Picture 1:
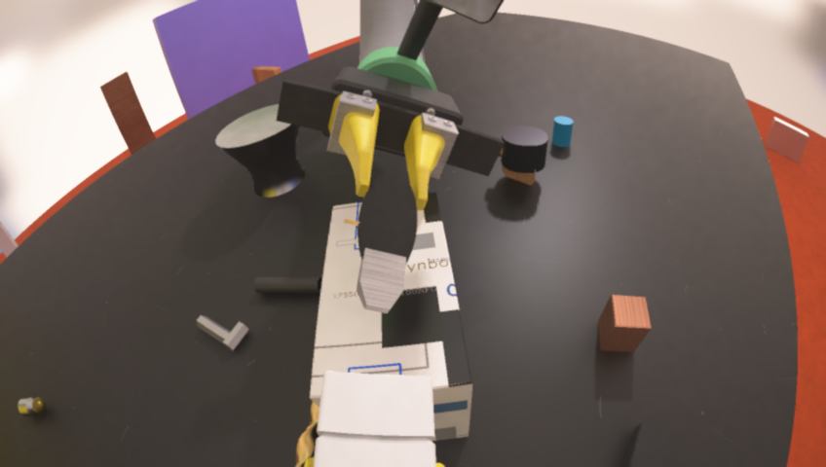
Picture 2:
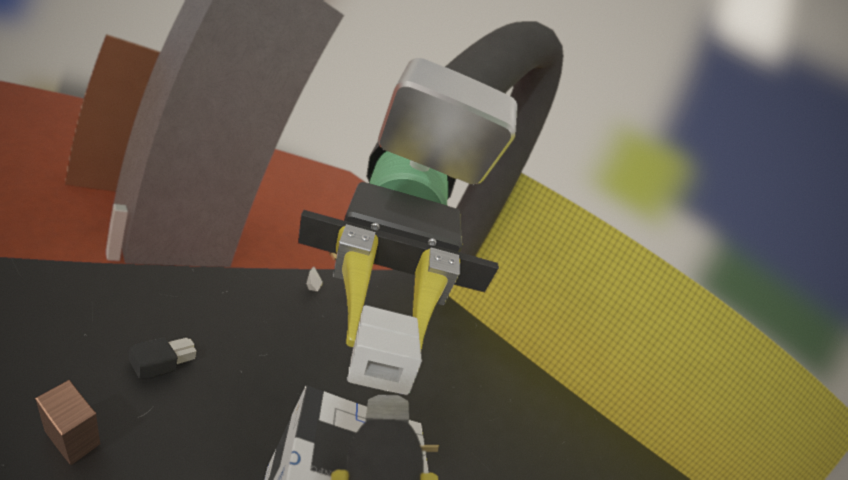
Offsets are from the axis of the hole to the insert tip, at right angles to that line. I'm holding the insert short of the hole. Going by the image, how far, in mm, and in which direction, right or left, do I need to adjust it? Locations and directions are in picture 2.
2 mm, left

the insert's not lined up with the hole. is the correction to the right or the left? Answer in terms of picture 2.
to the left

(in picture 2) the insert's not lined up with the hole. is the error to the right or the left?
to the right

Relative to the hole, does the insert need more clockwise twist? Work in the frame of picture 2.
Yes.

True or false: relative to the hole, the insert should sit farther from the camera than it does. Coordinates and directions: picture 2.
True

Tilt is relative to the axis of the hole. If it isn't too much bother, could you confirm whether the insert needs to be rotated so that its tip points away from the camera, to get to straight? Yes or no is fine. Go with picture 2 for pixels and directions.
No
